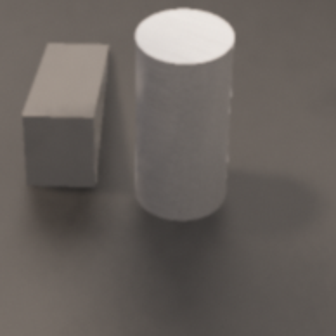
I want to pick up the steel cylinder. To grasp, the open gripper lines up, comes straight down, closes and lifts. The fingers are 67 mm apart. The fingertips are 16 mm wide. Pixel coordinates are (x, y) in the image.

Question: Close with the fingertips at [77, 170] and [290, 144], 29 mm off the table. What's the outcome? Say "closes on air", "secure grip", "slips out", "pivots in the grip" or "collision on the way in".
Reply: slips out
